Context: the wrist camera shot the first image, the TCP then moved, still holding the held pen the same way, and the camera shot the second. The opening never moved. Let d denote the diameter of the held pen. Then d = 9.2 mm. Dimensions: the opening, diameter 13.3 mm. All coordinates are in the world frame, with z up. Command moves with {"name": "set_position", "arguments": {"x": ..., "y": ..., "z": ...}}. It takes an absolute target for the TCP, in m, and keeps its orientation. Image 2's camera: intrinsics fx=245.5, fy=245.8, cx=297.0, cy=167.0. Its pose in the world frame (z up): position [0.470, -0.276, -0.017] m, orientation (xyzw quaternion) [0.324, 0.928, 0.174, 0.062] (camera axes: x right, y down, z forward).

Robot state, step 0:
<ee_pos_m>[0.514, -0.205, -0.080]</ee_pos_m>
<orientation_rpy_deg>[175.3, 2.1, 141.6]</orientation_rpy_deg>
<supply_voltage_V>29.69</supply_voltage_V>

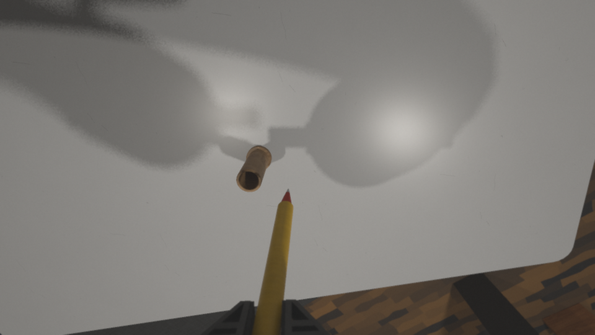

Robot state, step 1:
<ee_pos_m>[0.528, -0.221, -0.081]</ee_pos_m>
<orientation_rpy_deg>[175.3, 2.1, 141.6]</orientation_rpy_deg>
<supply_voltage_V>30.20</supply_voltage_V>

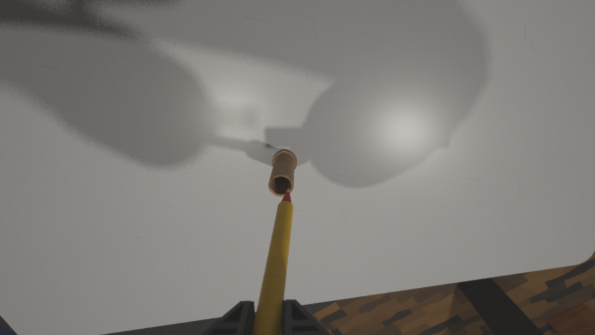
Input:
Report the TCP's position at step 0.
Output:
[0.514, -0.205, -0.080]
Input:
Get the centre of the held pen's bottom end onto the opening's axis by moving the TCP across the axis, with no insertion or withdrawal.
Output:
{"name": "set_position", "arguments": {"x": 0.532, "y": -0.224, "z": -0.081}}
